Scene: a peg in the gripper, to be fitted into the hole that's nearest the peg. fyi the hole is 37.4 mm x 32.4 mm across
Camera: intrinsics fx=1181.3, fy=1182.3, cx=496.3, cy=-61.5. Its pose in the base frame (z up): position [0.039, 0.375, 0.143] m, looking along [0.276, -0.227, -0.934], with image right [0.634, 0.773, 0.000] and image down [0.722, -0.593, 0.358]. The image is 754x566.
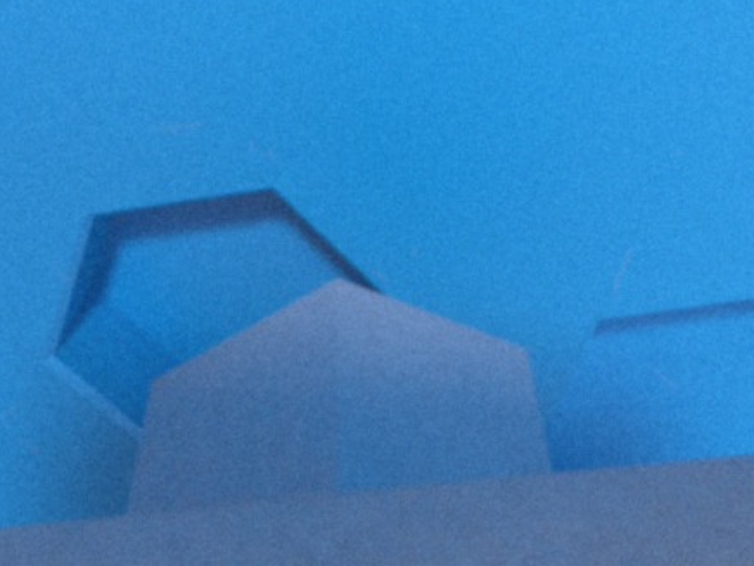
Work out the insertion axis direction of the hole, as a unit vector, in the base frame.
[0.00, 0.00, -1.00]

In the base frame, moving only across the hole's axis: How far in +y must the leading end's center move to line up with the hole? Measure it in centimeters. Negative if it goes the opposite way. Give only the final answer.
-1.60

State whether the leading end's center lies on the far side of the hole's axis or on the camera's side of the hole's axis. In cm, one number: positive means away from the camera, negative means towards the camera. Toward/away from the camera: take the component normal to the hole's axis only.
-0.94

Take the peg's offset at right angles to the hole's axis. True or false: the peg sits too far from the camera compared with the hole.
False

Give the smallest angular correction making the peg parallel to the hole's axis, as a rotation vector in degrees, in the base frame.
[4, -6, 0]

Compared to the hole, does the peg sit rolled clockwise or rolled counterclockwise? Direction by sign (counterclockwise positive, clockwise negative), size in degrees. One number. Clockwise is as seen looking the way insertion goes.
20.3

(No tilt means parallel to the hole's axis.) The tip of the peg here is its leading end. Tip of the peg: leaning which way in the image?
Left
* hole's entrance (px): (220, 336)
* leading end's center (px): (347, 445)
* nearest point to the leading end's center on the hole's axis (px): (169, 493)
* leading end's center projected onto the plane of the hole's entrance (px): (371, 293)
